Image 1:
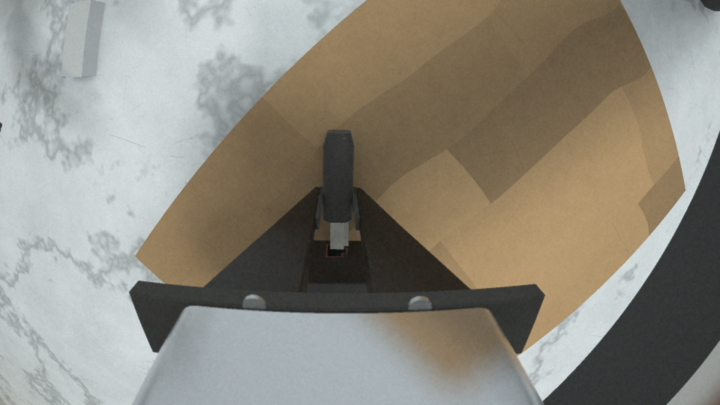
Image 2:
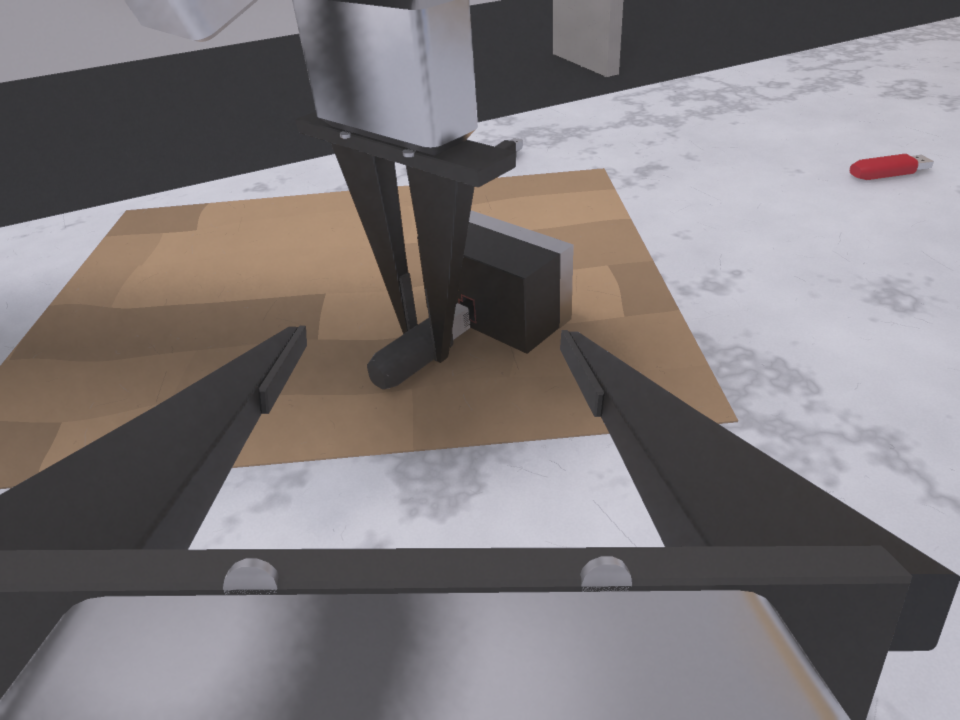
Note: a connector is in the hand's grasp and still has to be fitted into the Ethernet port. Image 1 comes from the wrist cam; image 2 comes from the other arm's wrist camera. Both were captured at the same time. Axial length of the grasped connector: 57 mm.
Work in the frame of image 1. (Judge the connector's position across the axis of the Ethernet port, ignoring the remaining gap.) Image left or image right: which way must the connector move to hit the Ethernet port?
Image left
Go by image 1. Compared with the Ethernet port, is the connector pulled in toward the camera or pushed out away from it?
Pushed out
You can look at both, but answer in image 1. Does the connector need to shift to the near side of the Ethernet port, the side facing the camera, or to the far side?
near
